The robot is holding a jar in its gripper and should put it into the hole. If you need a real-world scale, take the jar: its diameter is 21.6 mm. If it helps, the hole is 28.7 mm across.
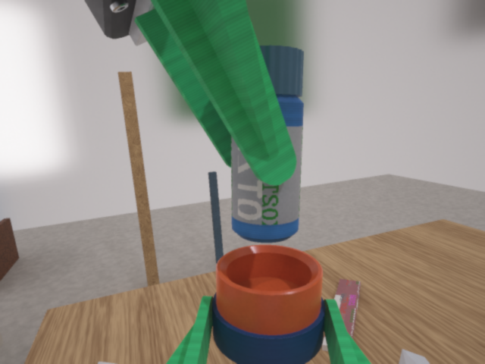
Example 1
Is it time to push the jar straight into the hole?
Yes. It's lined up and straight, so guide it straight in.

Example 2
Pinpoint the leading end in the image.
(264, 232)

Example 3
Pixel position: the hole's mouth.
(268, 264)

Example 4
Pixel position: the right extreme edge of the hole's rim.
(311, 266)

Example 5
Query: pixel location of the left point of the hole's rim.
(226, 263)

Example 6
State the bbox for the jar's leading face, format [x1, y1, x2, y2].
[237, 223, 291, 243]

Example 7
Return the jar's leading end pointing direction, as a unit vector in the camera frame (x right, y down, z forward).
[0.00, 0.98, 0.21]

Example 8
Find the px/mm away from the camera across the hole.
1.4

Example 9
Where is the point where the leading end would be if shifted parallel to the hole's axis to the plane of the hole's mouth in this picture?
(264, 266)

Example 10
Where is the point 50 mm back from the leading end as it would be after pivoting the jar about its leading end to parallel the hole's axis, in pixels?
(267, 70)
